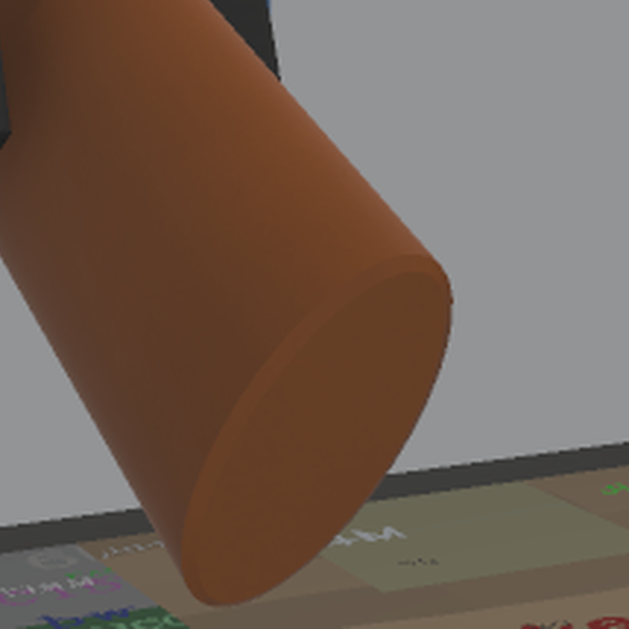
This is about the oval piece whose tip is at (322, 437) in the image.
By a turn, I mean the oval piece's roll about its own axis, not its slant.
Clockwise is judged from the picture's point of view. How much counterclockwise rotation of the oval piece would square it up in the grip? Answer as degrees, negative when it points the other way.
28.5
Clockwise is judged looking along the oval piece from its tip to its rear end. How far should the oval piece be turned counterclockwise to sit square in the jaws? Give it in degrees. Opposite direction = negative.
28.5
